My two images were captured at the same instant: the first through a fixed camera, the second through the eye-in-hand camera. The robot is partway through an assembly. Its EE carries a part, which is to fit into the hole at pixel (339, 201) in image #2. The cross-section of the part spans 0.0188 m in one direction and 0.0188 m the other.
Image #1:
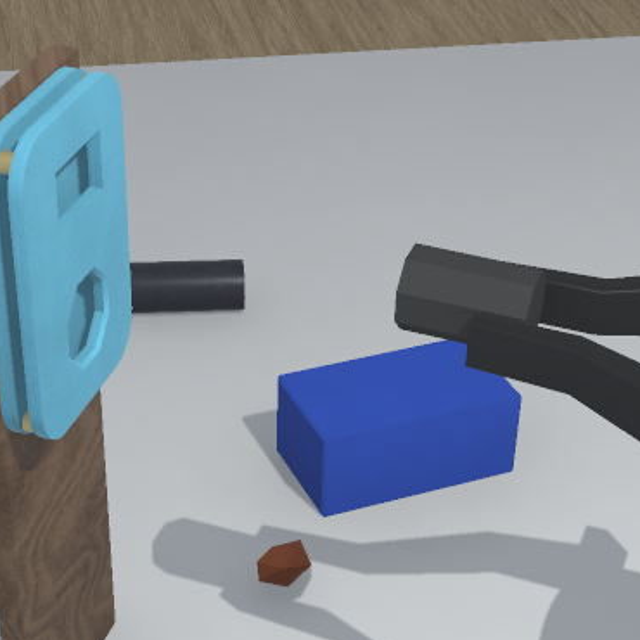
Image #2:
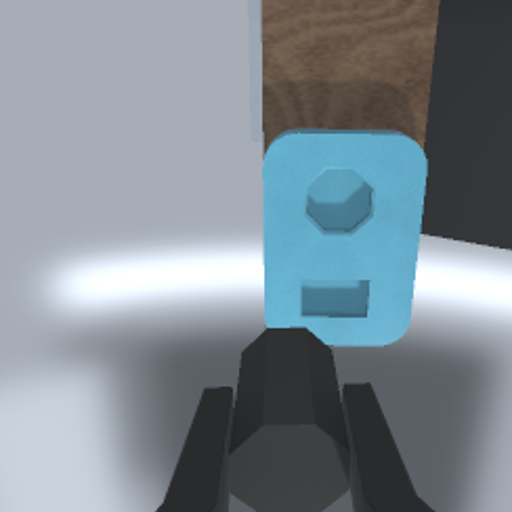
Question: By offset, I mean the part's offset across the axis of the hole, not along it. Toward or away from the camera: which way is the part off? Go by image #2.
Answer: Away from the camera
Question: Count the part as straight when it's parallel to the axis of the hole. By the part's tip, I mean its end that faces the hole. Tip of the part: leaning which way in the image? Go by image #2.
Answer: Left
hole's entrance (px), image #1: (89, 318)
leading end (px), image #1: (407, 286)
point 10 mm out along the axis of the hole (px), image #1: (127, 326)
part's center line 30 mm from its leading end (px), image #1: (533, 313)
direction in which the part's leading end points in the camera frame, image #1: [-0.94, -0.24, 0.23]
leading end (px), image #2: (287, 366)
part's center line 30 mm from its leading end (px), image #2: (289, 472)
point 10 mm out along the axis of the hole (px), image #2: (341, 210)
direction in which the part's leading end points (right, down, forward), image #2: [-0.03, -0.37, 0.93]
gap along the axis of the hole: 74.1 mm
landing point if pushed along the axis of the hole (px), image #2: (293, 245)
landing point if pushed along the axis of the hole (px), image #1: (110, 231)
